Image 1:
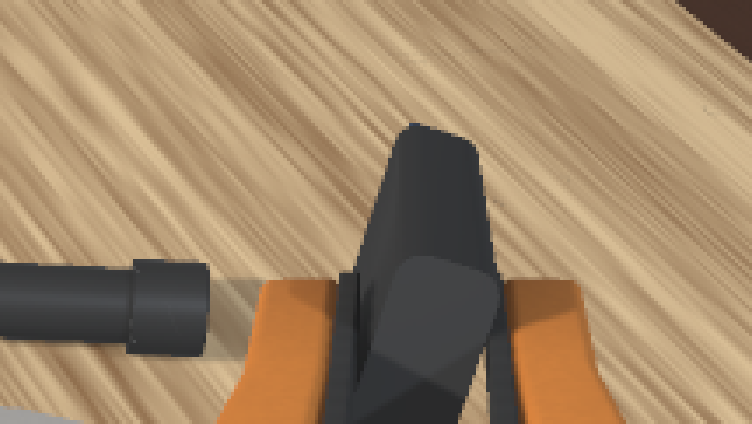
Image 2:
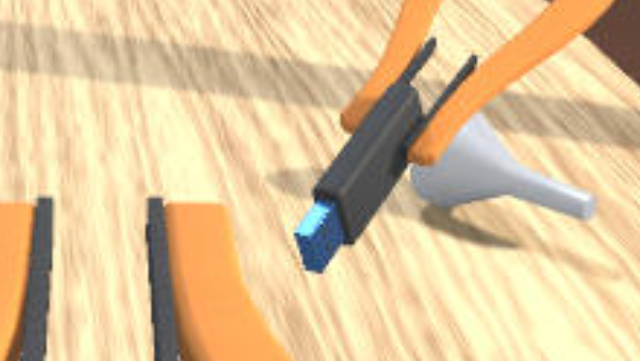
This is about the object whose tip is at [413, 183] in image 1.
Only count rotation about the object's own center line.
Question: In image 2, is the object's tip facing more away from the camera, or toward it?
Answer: Toward

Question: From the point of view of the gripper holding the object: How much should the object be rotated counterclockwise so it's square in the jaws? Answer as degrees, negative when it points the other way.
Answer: 18

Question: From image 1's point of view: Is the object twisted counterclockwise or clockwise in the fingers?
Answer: Clockwise

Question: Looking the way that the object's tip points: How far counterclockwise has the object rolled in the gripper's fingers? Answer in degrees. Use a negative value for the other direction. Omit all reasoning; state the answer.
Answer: -18
